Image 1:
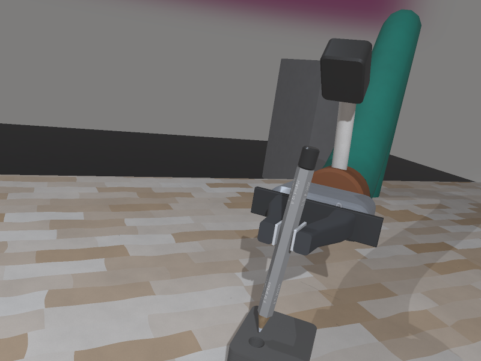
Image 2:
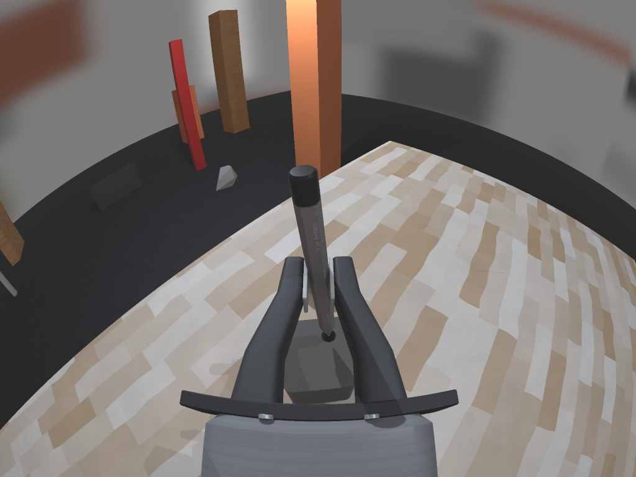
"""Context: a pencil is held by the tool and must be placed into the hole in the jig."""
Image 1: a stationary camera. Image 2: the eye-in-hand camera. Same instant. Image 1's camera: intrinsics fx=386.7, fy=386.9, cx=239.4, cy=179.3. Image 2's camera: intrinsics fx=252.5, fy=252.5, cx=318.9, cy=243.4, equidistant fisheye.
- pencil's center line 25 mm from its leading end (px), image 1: (268, 298)
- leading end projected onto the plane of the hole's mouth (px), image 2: (328, 339)
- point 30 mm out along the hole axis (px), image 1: (263, 301)
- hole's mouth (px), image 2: (328, 335)
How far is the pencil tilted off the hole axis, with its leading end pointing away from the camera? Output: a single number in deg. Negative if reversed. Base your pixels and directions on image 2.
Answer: 2
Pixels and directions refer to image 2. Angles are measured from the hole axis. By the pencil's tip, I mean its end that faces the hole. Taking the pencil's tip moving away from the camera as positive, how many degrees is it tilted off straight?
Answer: 2°
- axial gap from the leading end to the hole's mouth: 6.1 mm
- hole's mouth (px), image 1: (256, 342)
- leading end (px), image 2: (328, 335)
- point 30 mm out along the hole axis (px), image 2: (328, 314)
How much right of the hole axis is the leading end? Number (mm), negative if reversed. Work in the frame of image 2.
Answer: 0.2
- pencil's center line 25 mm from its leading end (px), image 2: (326, 318)
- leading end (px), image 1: (259, 331)
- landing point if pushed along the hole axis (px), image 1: (258, 339)
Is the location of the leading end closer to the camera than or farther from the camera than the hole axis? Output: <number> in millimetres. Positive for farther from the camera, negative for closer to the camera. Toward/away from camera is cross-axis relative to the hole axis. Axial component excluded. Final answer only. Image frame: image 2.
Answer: -2.8
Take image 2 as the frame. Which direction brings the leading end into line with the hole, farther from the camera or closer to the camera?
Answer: farther
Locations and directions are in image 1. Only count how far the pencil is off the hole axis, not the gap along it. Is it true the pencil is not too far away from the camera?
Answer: No
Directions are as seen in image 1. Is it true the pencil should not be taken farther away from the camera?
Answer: Yes
